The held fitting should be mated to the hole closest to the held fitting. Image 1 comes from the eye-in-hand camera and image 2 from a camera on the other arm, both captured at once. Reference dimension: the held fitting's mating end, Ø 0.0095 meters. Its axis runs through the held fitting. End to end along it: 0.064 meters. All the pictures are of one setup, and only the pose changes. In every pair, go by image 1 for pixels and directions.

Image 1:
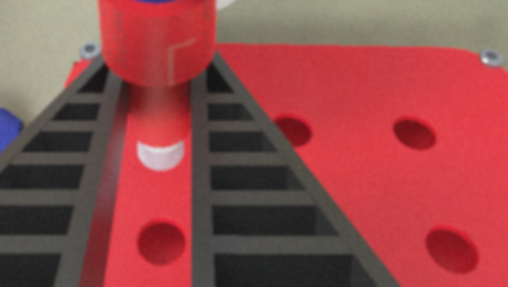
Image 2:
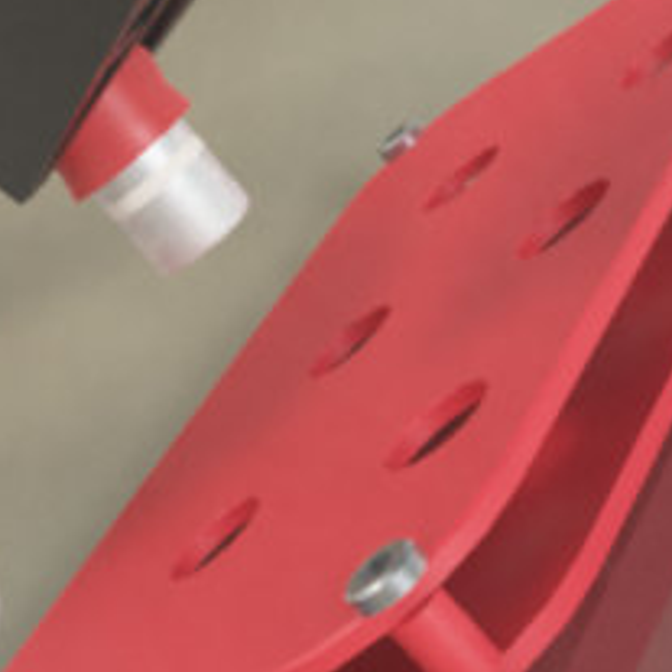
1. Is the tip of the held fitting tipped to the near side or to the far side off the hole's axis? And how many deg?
1 degree to the far side
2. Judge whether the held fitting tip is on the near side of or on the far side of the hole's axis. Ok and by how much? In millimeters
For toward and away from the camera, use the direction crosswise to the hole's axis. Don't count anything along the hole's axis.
5.3 mm to the far side
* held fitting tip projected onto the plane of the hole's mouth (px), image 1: (164, 217)
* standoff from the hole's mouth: 23.6 mm

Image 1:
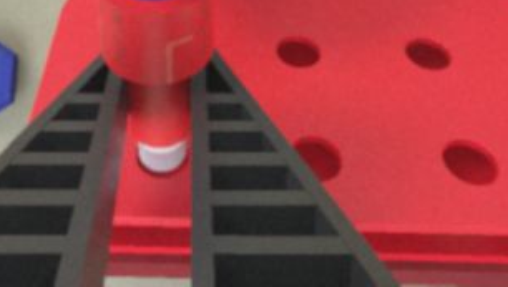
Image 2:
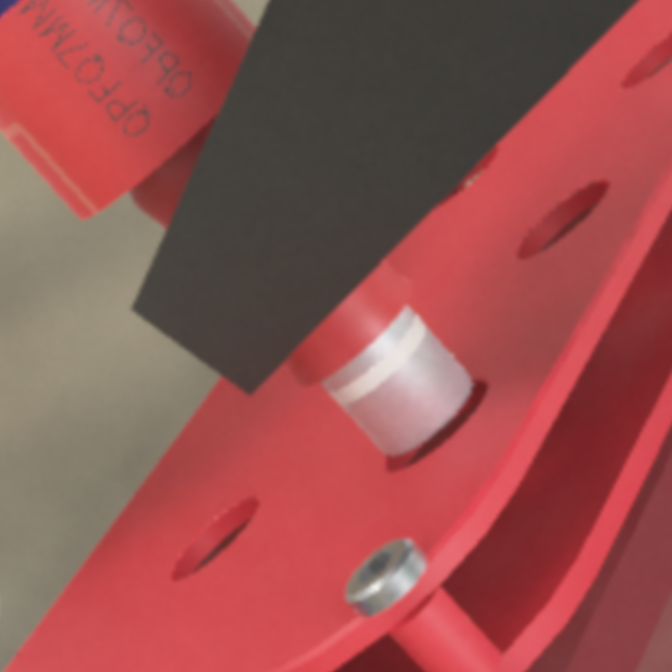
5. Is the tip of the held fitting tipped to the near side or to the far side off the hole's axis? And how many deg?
0 degrees
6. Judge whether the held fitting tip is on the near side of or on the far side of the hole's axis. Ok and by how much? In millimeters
0.0 mm
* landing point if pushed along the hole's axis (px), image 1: (162, 154)
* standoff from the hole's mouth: 0.8 mm

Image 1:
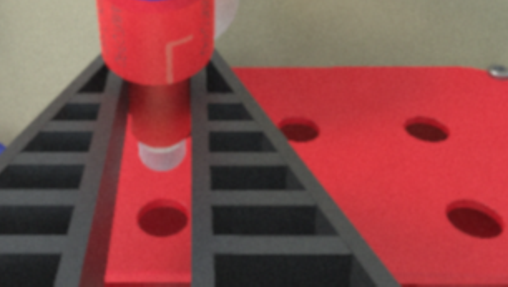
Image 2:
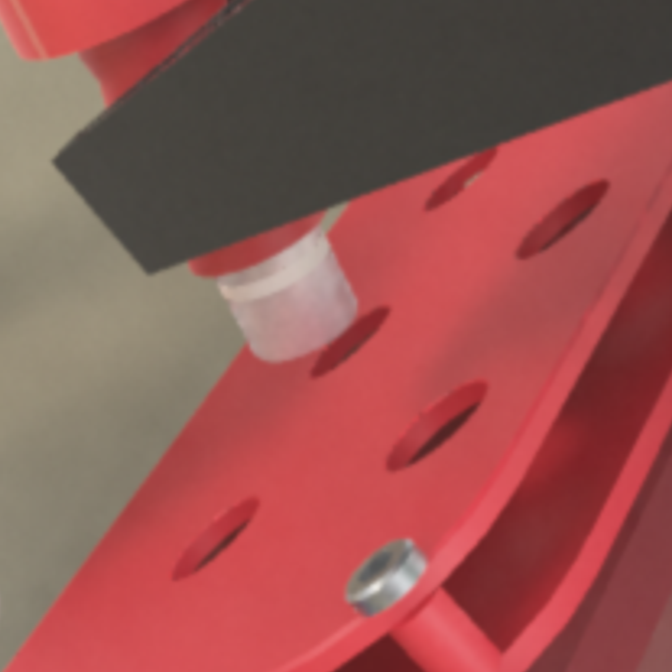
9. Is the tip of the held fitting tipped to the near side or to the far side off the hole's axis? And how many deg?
18 degrees to the far side
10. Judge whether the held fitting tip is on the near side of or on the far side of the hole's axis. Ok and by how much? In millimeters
3.7 mm to the far side
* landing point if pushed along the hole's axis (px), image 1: (164, 203)
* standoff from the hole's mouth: 12.6 mm
